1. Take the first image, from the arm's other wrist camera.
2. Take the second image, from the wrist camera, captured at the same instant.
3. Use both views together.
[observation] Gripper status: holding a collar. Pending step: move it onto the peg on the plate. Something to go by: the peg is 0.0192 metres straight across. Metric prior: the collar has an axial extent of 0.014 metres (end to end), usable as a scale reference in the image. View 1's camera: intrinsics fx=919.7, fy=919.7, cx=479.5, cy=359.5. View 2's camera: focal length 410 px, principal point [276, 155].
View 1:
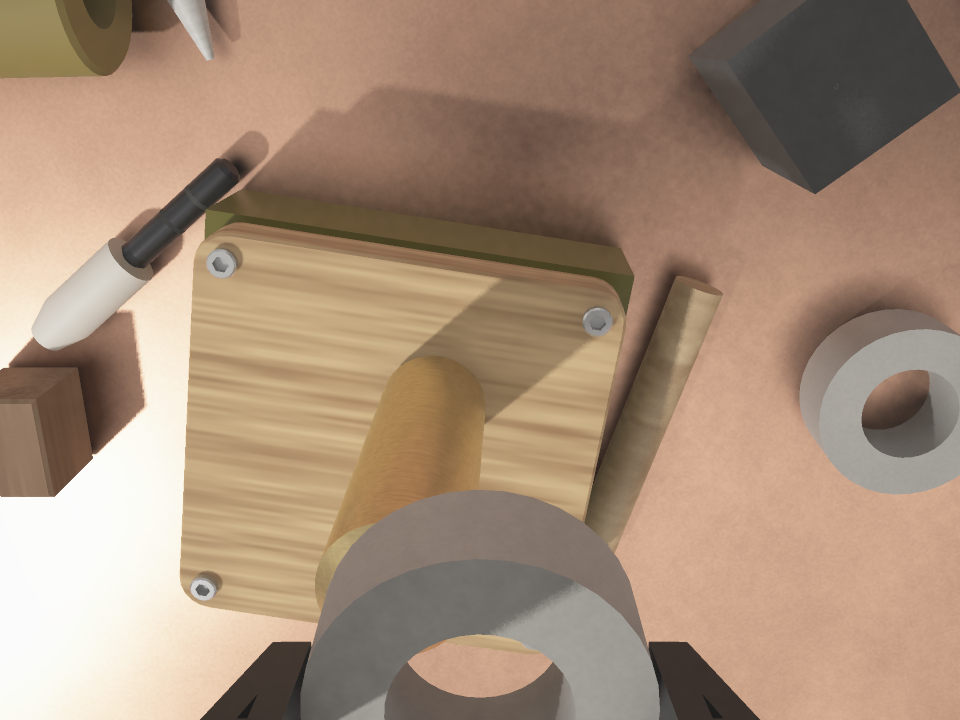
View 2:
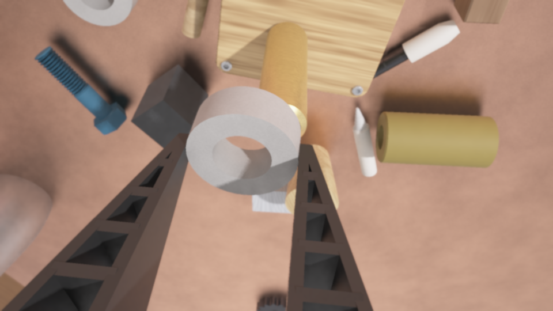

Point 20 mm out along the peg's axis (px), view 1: [364, 716]
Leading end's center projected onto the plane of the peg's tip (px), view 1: [481, 611]
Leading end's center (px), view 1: [480, 629]
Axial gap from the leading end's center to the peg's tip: 3.4 mm
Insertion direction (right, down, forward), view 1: [0.04, -0.33, 0.94]
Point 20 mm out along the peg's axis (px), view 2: [276, 168]
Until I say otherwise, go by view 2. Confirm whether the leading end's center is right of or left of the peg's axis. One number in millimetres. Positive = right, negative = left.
-11.1
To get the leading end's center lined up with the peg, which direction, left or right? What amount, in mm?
Right, 11.1 mm
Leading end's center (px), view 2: [248, 129]
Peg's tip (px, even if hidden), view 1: [390, 600]
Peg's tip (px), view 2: [279, 128]
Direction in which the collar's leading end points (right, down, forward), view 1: [0.00, -0.34, 0.94]
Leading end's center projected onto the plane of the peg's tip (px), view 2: [249, 123]
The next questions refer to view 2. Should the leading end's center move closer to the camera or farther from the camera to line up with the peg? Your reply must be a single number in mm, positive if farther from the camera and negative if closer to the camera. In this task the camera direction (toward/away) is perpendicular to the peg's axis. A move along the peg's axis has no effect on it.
+0.4
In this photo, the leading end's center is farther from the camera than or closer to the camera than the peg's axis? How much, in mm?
Closer, 0.4 mm
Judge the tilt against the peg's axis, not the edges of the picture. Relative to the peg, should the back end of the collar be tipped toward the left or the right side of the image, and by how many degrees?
Toward the right side, 2 degrees
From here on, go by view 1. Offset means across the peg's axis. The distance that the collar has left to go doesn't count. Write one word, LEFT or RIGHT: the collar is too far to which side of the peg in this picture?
RIGHT
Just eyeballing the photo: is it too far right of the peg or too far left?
It's too far right.
